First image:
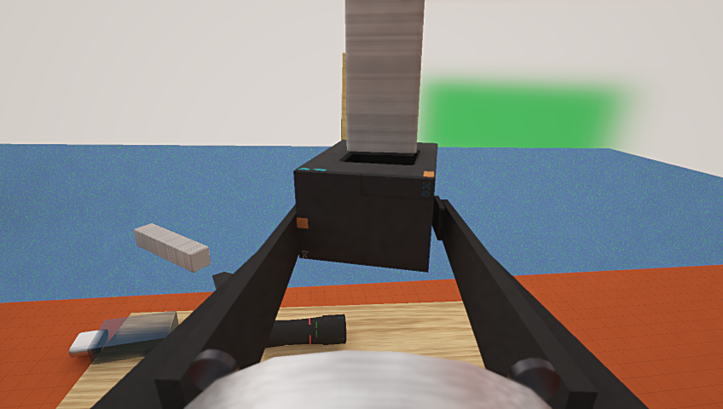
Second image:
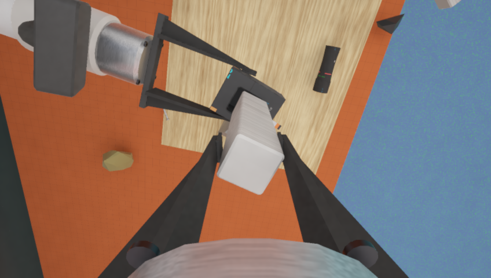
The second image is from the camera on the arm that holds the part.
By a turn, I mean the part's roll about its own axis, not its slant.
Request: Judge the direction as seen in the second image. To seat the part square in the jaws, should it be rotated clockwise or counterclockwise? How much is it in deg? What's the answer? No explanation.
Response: counterclockwise, 27.7°

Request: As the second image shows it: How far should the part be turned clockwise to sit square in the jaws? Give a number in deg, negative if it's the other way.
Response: -27.7
